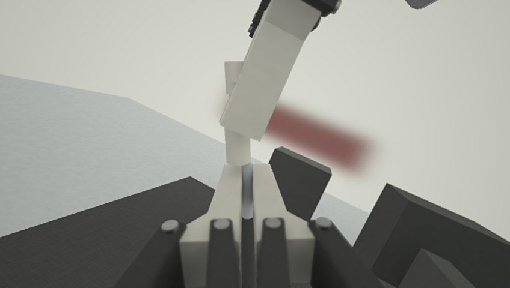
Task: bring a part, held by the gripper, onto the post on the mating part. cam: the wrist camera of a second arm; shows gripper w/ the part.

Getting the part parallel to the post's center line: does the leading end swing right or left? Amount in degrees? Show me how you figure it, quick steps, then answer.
Leading end at (238, 161)
30 mm back along its center line: (235, 97)
If it were straight, that would be at (237, 96)
The difference has a component of 1.6 px left
At about 2.28 px/mm, that's 1.6 / 2.28 = 0.7 mm
Its back end leans asin(0.7 / 30) = 1° that way, so its leading end points right
So: left, 1°
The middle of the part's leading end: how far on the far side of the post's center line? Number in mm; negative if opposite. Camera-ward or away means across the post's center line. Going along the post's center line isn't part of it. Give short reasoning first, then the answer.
Leading end at (238, 161), post at (247, 162)
Gap along the axis ≈ 1.1 mm
Pushed straight on, it lands at (238, 163)
Its miss has a component of 1.0 px to the near side
Scale that way ≈ 0.49 px/mm
Offset = 1.0 / 0.49 = 2.0 mm
So: -2.0
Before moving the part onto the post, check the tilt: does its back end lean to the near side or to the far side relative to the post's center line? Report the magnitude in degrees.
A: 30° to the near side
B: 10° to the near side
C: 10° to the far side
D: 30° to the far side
B
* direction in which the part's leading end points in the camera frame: [0.02, 0.95, 0.32]
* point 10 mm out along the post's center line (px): (246, 141)
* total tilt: 10°
